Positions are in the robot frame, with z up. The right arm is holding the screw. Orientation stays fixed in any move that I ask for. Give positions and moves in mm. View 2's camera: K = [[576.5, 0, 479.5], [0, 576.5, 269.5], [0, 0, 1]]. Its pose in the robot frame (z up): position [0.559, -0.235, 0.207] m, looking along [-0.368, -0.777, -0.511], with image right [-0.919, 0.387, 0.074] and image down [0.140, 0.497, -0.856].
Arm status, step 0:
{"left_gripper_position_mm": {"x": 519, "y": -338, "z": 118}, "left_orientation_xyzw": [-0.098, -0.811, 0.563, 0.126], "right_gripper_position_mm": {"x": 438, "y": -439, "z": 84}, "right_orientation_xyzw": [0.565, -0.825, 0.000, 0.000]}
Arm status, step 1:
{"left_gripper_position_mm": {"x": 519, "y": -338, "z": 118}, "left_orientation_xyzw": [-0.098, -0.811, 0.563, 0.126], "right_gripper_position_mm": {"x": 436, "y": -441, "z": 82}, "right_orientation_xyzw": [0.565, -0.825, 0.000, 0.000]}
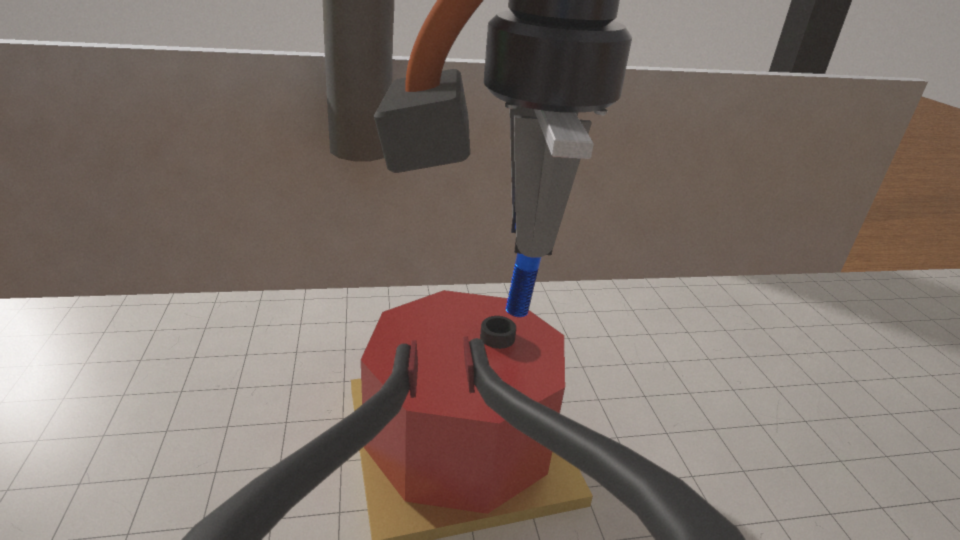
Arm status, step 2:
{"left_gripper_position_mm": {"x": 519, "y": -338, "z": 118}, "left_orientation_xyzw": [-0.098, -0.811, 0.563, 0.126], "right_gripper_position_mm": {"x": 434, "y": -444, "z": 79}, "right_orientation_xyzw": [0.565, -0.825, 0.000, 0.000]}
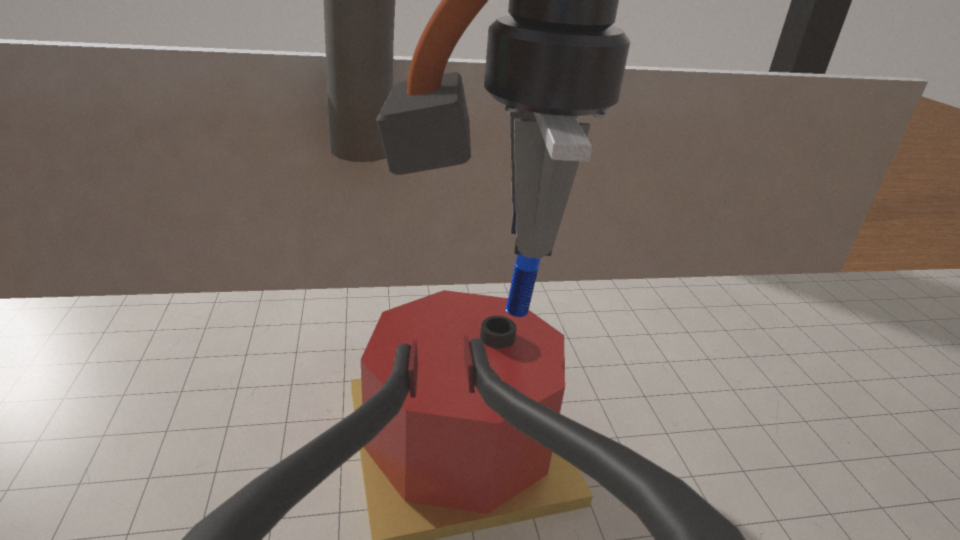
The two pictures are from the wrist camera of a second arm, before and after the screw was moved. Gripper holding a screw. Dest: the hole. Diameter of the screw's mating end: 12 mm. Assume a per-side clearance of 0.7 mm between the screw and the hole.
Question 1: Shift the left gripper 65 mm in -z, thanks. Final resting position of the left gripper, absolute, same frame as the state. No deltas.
{"x": 519, "y": -338, "z": 53}
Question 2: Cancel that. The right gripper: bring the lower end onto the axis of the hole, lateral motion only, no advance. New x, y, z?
{"x": 442, "y": -446, "z": 79}
